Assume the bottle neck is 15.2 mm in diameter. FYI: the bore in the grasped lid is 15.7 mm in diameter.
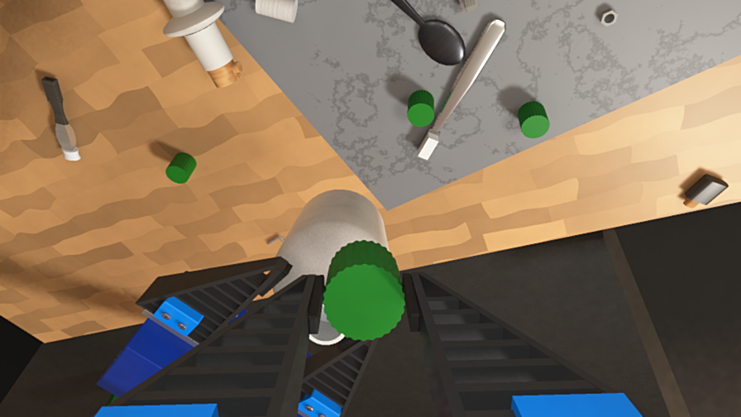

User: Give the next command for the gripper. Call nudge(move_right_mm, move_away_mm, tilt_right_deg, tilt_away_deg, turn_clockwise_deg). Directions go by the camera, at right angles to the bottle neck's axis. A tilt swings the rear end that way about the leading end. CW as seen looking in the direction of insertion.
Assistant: nudge(-10.5, 19.6, 0, 0, 0)
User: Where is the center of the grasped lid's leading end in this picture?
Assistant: (363, 273)
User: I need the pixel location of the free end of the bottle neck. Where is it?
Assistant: (325, 323)
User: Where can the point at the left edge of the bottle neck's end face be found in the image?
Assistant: (301, 322)
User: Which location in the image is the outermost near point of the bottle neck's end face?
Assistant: (327, 301)
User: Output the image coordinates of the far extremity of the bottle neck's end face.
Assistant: (323, 345)
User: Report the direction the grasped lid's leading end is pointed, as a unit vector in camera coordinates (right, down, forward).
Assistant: [-0.02, -0.22, 0.98]
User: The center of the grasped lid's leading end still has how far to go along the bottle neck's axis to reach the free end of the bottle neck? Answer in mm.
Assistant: 4.1 mm
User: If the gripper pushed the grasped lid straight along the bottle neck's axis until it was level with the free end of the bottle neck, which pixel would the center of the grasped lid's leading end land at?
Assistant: (363, 268)
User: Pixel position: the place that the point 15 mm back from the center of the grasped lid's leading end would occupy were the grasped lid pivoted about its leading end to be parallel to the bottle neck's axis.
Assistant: (363, 292)
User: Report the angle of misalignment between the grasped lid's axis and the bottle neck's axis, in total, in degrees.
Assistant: 0
